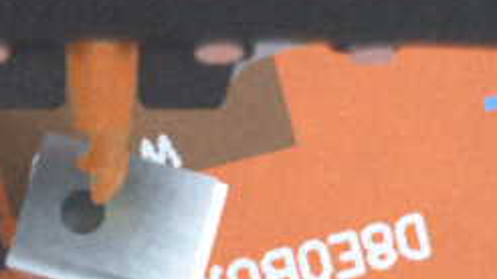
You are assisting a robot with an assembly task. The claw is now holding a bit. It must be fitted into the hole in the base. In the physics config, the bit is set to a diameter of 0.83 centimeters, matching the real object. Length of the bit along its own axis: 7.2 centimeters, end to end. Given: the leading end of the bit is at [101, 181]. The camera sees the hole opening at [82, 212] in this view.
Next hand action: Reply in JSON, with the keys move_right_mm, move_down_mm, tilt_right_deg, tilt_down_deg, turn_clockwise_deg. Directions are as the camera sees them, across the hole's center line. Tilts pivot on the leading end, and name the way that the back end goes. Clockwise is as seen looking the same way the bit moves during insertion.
{"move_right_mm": -4.0, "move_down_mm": 3.1, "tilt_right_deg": -2, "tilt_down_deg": 6, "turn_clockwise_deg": 0}
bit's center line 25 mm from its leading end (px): [101, 137]
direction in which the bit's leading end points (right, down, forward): [0.00, 0.22, 0.98]
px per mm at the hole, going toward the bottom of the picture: 5.3
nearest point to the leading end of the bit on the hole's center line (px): [78, 199]
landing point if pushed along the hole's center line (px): [104, 195]
